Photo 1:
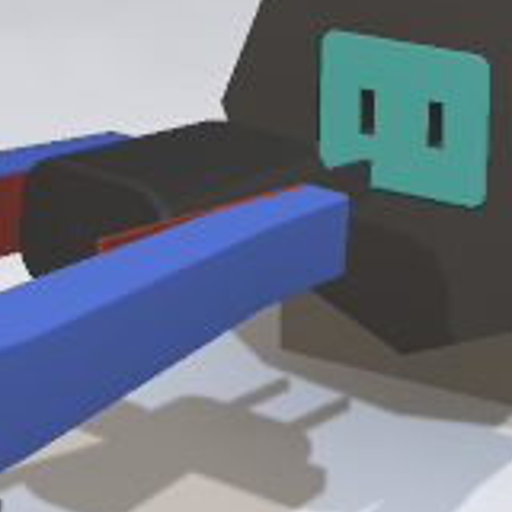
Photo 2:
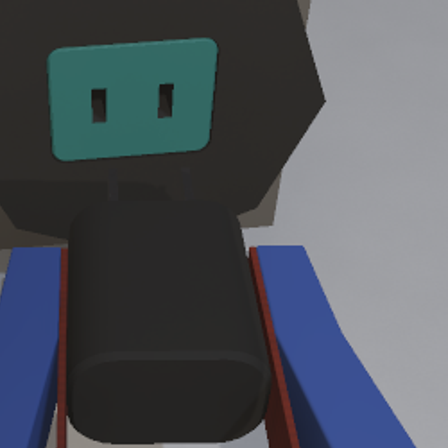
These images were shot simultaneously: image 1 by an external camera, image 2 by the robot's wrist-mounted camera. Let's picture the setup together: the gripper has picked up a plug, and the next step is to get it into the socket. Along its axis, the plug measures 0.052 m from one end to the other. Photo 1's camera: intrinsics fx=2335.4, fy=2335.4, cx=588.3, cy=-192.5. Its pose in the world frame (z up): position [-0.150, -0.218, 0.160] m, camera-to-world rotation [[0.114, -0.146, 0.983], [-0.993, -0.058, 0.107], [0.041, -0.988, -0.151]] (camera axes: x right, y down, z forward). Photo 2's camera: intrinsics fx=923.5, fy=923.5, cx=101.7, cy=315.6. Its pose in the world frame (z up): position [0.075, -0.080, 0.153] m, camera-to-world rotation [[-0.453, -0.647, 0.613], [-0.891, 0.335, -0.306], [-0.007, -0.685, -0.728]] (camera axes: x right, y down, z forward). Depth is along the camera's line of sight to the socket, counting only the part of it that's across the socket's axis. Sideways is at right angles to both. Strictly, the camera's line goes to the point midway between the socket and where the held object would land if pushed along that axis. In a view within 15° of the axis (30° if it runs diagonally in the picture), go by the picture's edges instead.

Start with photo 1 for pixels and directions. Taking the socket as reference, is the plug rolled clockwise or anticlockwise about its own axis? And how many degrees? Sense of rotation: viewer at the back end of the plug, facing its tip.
Clockwise, 1 deg
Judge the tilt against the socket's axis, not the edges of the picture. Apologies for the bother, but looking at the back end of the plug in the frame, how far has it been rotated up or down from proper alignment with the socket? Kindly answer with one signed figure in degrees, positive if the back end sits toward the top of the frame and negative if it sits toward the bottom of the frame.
+6°
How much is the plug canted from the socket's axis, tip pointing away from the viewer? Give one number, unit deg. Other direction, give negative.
-3
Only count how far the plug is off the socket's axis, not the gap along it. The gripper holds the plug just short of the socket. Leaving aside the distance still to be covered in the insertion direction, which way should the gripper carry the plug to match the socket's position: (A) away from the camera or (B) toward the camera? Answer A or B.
B
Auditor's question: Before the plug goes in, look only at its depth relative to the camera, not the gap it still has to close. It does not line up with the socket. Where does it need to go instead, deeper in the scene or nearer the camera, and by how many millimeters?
Nearer the camera, 1.7 mm
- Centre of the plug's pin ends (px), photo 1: [335, 170]
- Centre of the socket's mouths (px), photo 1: [401, 118]
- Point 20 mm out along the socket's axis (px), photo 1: [333, 149]
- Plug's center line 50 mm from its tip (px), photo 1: [102, 235]
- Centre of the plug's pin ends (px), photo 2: [148, 181]
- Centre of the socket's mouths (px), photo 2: [132, 103]
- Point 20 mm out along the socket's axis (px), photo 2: [148, 168]
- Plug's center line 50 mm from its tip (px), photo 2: [167, 390]
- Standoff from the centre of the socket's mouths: 19.3 mm
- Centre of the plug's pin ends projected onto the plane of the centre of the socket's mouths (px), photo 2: [132, 118]
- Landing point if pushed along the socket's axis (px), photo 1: [401, 139]
